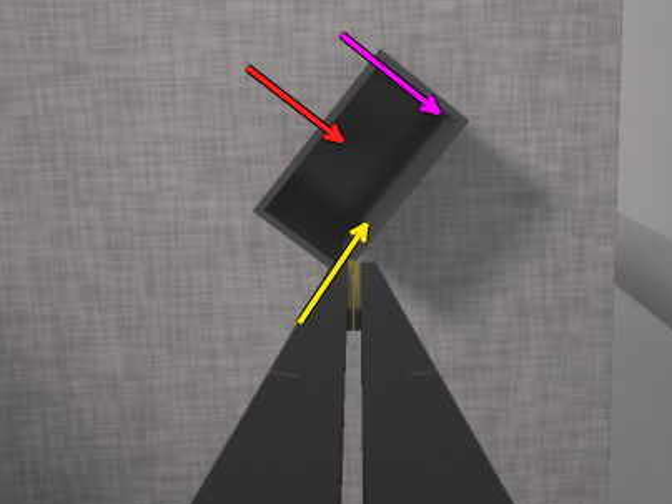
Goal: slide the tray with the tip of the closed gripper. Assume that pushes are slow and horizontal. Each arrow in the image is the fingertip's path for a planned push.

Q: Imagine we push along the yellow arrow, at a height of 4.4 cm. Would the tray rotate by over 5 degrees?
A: Yes.
